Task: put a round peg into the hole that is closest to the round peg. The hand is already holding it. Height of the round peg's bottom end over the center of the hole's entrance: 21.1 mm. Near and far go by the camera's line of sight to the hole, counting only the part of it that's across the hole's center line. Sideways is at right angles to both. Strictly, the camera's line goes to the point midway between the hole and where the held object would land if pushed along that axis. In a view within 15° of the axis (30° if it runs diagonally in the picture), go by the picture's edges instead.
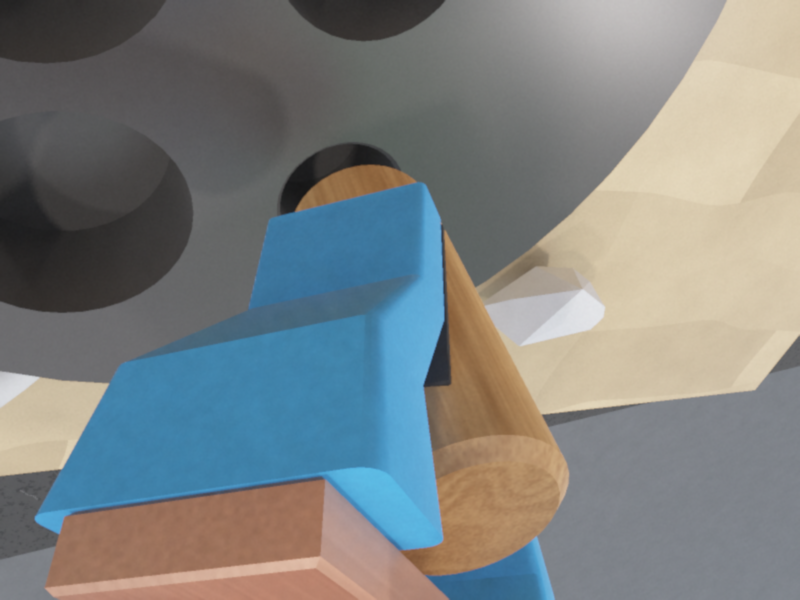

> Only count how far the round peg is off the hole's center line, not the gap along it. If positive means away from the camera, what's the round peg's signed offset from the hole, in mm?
-10.7 mm
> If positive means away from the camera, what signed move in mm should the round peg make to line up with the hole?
+10.7 mm
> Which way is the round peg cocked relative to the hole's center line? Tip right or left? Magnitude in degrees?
right, 5°
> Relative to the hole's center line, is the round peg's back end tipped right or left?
left
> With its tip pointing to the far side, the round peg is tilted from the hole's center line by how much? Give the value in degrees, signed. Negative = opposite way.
+6
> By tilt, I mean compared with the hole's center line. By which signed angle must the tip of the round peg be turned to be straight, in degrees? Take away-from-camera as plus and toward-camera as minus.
-6°
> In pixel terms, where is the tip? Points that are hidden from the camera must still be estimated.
[360, 223]
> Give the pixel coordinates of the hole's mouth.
[342, 200]
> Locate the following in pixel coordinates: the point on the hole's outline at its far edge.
[364, 241]
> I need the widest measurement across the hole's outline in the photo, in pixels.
125 px
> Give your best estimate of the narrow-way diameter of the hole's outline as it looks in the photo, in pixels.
98 px
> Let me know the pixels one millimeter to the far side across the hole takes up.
3.8
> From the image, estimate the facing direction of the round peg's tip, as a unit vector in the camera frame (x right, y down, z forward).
[-0.25, -0.62, 0.74]
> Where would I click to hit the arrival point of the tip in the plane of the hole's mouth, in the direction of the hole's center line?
[326, 161]
